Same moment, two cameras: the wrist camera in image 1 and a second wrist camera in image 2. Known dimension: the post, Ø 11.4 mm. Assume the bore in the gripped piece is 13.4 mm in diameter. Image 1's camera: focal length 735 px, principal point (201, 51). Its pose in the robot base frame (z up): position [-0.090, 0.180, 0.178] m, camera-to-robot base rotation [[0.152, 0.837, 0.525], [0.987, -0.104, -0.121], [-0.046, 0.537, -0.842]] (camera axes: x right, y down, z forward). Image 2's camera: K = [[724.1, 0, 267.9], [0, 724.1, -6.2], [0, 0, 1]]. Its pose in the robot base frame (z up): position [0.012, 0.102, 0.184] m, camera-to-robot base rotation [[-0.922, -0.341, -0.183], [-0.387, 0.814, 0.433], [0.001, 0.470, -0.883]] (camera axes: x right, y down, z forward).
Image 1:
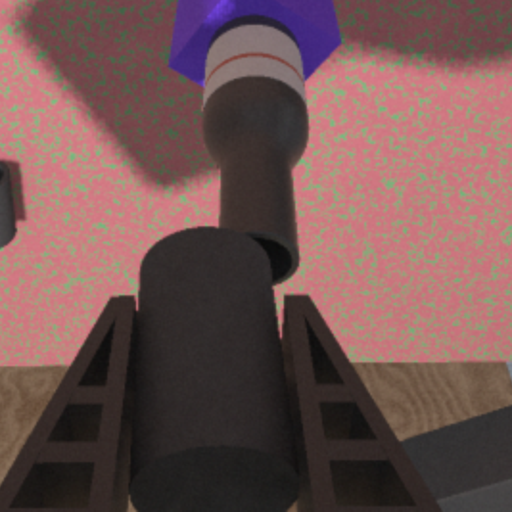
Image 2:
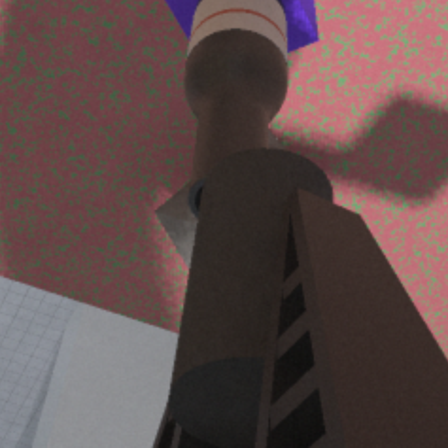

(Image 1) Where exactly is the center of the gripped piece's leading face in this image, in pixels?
(205, 271)
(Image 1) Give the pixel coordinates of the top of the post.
(258, 261)
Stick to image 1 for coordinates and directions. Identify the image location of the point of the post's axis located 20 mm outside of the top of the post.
(261, 396)
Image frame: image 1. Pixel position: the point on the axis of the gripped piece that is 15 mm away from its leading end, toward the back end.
(209, 373)
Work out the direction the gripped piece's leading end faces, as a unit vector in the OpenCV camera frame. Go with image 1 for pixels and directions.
[-0.03, -0.54, 0.84]
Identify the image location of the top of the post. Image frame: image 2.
(227, 202)
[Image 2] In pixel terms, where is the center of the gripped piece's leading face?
(267, 194)
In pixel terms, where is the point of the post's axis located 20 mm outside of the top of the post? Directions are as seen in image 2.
(219, 326)
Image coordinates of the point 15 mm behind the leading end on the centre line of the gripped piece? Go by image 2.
(261, 293)
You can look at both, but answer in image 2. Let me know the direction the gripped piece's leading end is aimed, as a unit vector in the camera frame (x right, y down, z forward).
[0.05, -0.52, 0.85]
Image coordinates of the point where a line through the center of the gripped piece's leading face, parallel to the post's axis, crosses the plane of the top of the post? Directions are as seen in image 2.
(267, 174)
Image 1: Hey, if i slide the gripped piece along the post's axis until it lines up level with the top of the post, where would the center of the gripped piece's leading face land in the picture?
(206, 248)
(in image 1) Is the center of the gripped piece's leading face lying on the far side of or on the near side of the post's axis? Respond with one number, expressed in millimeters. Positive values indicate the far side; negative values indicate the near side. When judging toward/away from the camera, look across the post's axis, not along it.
-2.3
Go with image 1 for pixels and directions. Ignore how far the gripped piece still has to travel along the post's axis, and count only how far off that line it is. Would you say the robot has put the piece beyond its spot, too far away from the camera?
No
